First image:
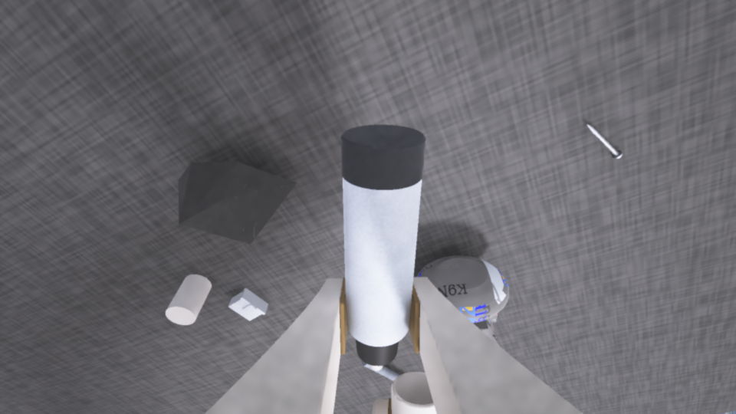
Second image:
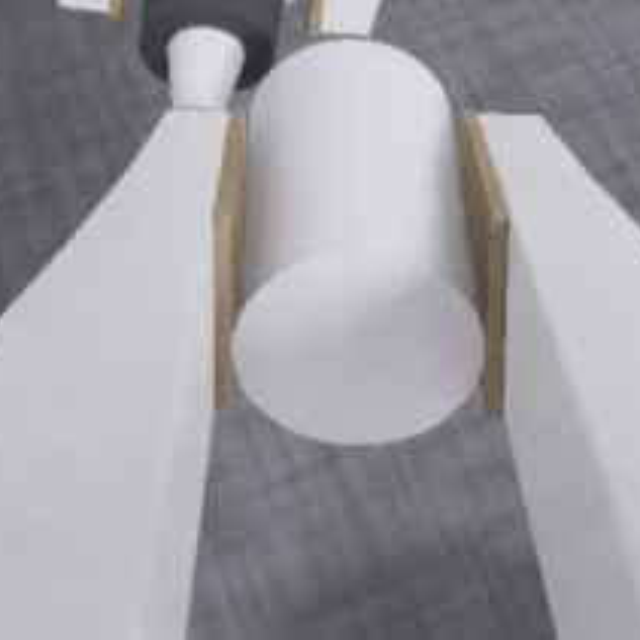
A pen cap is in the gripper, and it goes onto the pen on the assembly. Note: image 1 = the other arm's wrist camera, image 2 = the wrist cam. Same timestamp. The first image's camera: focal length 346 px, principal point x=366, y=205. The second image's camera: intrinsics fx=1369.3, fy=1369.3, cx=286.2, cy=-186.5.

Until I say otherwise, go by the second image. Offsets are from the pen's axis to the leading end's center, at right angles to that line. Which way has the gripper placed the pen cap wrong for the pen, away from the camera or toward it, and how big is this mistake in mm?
Toward the camera, 6.3 mm.

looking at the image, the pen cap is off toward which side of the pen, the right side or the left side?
the right side

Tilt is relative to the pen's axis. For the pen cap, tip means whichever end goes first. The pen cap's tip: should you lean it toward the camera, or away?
toward
